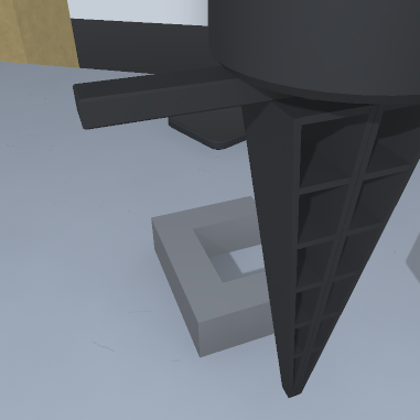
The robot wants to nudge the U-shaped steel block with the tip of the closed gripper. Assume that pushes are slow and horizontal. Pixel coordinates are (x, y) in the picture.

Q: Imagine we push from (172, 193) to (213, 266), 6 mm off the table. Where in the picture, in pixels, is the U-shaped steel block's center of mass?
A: (218, 267)

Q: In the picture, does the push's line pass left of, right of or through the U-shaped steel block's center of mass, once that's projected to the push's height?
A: Through it

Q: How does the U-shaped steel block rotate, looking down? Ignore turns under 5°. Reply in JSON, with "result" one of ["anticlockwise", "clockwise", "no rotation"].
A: {"result": "no rotation"}
